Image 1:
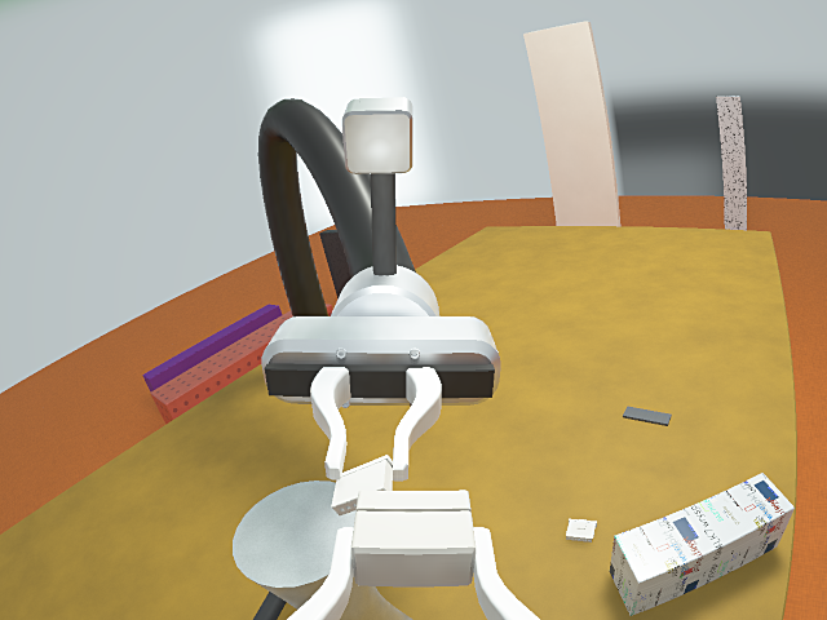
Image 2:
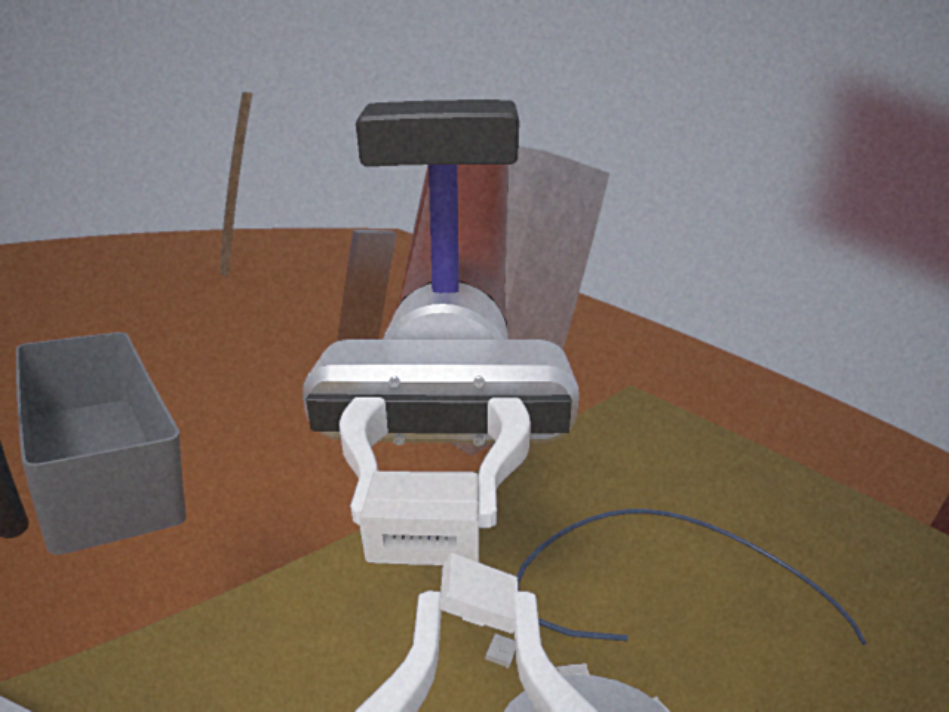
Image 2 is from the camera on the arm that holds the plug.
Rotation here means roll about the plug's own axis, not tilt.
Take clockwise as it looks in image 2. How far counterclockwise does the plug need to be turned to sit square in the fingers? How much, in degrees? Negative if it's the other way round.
29
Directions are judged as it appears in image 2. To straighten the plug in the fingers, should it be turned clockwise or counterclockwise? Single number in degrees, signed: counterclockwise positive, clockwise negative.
29
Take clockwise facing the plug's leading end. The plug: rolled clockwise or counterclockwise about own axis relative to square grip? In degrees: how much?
counterclockwise, 29°
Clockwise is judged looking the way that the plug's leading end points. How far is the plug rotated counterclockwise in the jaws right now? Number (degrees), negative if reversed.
-29
